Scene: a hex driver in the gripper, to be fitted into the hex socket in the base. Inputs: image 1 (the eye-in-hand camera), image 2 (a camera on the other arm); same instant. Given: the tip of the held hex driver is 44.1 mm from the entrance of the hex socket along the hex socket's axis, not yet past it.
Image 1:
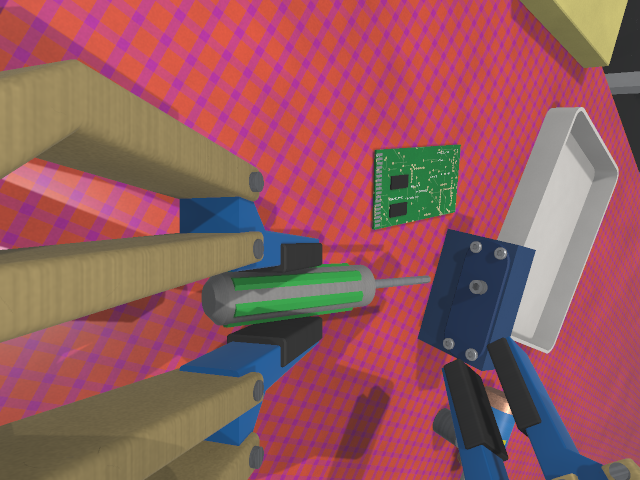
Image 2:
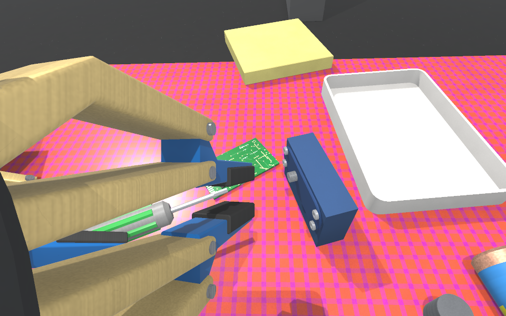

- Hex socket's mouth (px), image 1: (475,286)
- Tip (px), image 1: (428,279)
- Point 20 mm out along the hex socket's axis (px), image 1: (454,284)
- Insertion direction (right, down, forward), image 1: [0.76, 0.14, 0.64]
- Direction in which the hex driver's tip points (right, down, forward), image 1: [0.79, 0.00, 0.62]
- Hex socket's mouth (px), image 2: (288,177)
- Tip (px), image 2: (227,190)
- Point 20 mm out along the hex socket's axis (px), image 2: (261,184)
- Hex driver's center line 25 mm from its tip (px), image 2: (192,203)
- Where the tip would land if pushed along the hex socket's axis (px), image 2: (288,175)
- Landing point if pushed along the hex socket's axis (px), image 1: (478,285)
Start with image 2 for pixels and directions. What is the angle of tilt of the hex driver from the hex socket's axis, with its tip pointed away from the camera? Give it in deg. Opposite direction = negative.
4.5
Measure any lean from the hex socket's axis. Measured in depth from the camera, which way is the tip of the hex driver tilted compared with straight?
Away from the camera
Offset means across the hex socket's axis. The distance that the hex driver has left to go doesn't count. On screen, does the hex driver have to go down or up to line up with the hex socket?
Down
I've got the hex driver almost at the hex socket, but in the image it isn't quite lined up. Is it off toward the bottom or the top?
top
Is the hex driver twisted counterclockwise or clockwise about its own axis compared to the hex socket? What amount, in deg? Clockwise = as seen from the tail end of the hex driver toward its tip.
Can't tell exactly from this view: probably between 1.0 deg clockwise and 36.0 deg counterclockwise. A closer look or another angle would help.
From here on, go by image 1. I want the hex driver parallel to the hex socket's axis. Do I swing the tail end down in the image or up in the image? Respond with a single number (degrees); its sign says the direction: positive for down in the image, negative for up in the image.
-7.9
